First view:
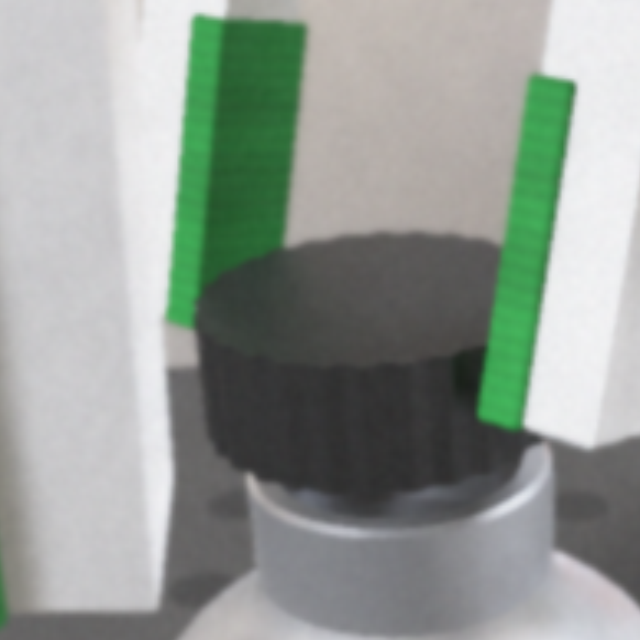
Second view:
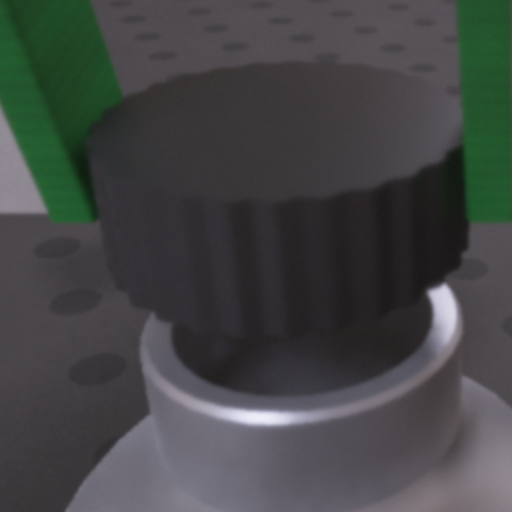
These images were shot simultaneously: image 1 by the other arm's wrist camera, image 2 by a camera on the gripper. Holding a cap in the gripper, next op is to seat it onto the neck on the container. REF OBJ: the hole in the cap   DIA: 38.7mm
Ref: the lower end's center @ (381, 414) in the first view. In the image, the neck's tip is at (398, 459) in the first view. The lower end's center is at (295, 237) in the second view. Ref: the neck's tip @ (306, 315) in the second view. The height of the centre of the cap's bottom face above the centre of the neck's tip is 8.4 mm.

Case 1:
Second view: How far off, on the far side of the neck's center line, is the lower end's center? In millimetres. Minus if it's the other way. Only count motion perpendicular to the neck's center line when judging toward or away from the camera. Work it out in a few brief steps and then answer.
The second view: lower end at (295, 237), neck at (306, 315)
The first view: lower end at (381, 414), neck at (398, 459)
Let g be the gap along the axis, d the offset away from the second view's camera, and s the offset to the right in the second view
s ≈ -0.4 mm
In the second view it looks 9.6 mm out along the axis: 0.84 g + 0.55 d = 9.6
In the first view it looks 5.5 mm out along the axis: 0.9 g - 0.4 d + 0.19 s = 5.5
Solving: g = 8.3 mm, d = 4.8 mm
Answer: 4.8
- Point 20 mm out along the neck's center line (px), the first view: (388, 309)
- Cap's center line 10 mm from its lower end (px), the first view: (376, 337)
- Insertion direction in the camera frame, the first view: [0.07, 0.86, 0.51]
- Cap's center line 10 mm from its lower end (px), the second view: (289, 163)
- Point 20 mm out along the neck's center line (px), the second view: (293, 166)
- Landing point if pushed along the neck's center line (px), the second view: (300, 295)
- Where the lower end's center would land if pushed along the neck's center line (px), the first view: (385, 476)
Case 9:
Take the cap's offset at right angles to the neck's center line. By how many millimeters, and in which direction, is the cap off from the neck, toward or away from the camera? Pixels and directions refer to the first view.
4.4 mm toward the camera
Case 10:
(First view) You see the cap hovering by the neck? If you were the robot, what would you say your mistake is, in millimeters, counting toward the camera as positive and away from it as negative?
+4.4 mm
